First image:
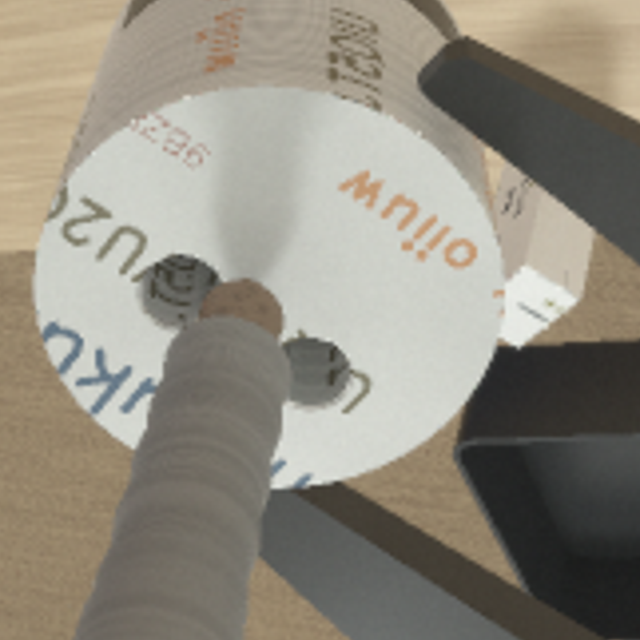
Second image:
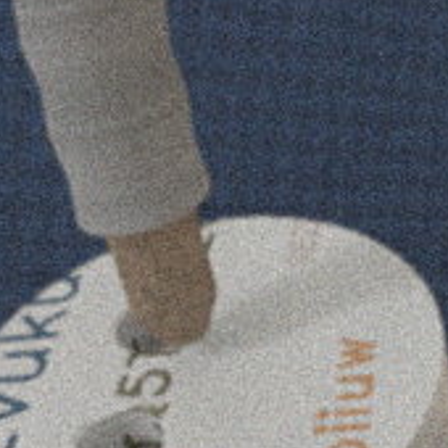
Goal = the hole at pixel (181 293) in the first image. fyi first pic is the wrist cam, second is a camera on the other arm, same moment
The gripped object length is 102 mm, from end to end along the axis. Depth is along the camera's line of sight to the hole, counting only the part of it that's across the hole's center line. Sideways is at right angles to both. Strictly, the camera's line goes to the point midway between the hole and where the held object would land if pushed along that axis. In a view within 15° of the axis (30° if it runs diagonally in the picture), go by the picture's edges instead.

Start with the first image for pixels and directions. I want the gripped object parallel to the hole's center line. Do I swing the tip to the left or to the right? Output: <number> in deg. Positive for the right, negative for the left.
-4.5
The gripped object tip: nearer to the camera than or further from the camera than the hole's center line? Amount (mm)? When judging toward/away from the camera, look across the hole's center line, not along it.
2.0 mm nearer
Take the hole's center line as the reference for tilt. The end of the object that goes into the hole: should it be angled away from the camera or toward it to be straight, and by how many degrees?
Toward the camera, 2.2°
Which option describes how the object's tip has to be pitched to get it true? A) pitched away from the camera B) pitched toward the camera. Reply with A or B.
B
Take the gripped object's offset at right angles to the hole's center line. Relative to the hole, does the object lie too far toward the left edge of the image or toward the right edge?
It lies too far toward the right edge.
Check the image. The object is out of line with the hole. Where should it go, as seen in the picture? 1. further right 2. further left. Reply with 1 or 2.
2
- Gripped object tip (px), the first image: (246, 298)
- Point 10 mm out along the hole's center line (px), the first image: (174, 340)
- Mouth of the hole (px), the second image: (156, 320)
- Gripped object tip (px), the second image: (185, 332)
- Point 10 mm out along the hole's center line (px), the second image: (130, 250)
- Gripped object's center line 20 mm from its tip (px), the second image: (133, 167)
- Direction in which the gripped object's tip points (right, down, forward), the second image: [0.12, 0.82, 0.56]
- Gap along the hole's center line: 2.6 mm
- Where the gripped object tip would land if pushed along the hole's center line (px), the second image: (191, 350)
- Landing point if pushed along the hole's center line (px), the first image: (247, 287)
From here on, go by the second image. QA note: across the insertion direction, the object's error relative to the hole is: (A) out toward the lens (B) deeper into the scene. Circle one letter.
A
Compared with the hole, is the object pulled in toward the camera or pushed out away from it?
Pulled in
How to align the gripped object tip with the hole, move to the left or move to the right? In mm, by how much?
2.5 mm left
